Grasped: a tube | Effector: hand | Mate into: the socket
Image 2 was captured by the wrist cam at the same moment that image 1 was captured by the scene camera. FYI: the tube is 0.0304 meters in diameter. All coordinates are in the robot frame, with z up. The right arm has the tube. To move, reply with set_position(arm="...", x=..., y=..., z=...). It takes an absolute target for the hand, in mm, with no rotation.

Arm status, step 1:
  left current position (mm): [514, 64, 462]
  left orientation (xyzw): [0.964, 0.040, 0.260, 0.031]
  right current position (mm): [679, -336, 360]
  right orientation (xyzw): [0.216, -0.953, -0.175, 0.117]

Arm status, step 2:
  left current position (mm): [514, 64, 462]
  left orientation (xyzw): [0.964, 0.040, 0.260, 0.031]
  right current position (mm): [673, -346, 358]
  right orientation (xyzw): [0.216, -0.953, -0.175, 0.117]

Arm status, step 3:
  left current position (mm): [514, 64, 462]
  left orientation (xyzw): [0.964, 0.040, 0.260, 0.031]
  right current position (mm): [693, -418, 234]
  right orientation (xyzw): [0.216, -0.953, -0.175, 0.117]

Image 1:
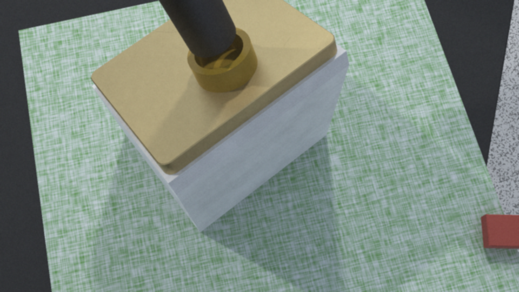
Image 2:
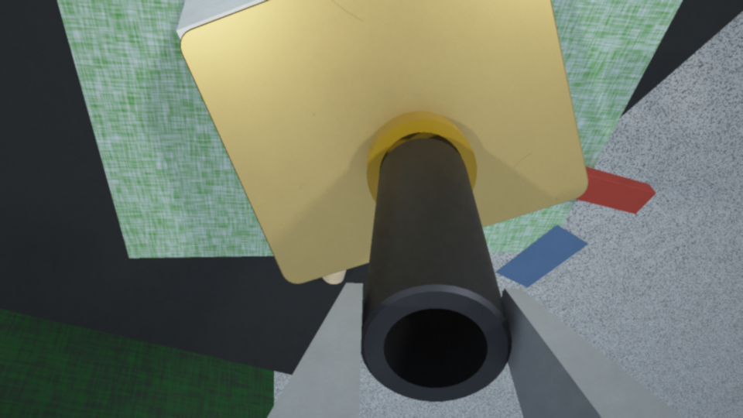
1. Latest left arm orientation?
[0.964, 0.040, 0.260, 0.031]

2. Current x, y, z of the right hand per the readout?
[693, -418, 234]
